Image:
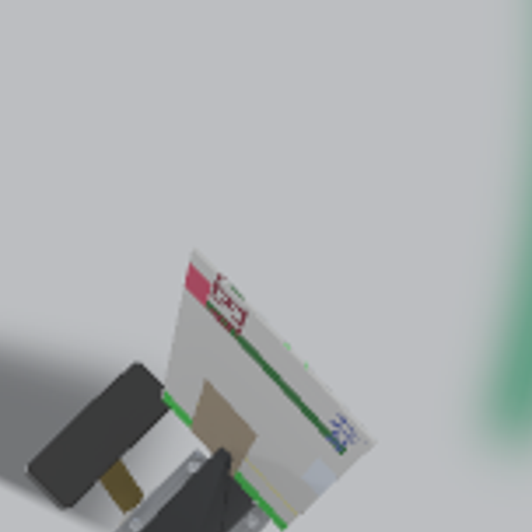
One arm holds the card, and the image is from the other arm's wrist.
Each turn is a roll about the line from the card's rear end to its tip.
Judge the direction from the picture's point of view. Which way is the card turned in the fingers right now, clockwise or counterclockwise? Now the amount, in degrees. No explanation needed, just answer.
Clockwise, 5.0 degrees
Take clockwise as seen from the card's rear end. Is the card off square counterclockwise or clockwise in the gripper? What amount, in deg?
Counterclockwise, 5.0 degrees
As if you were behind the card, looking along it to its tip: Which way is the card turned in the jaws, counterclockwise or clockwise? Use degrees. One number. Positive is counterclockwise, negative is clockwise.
+5.0
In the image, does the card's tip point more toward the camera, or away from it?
Toward
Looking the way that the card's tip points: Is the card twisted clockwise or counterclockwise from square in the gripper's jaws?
Counterclockwise
